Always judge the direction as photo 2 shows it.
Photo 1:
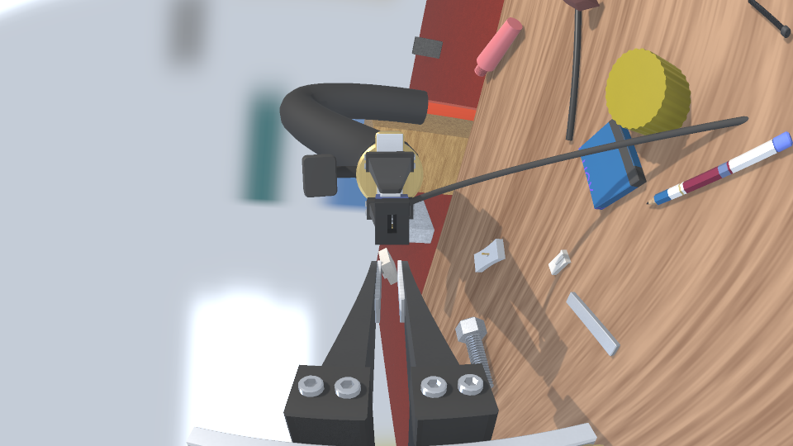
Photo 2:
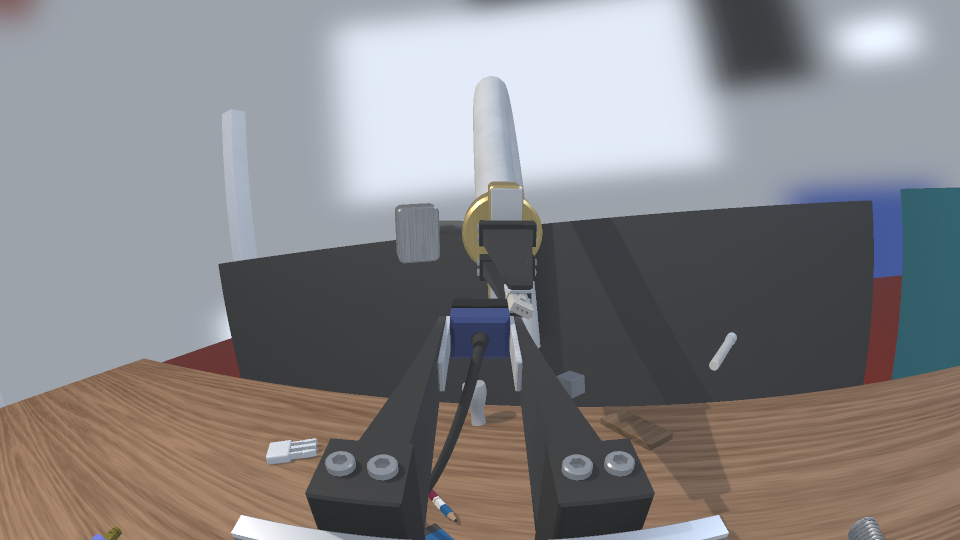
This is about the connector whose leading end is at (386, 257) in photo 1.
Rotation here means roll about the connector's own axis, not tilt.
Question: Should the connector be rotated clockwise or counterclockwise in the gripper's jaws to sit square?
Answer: counterclockwise
